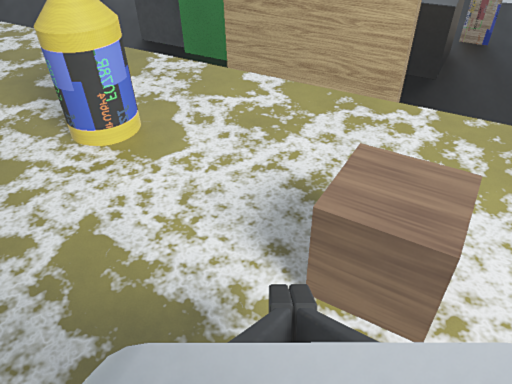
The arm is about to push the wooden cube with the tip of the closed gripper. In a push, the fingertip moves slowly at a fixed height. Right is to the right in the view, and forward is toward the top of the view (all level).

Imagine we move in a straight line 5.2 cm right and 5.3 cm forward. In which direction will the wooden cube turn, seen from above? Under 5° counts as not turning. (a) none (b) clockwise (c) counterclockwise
a

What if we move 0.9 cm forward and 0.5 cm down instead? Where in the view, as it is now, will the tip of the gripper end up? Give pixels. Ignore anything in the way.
[287, 305]

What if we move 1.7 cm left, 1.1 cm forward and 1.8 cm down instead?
[248, 319]

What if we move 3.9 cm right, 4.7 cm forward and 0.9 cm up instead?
[366, 219]

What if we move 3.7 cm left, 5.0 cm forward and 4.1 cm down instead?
[214, 284]
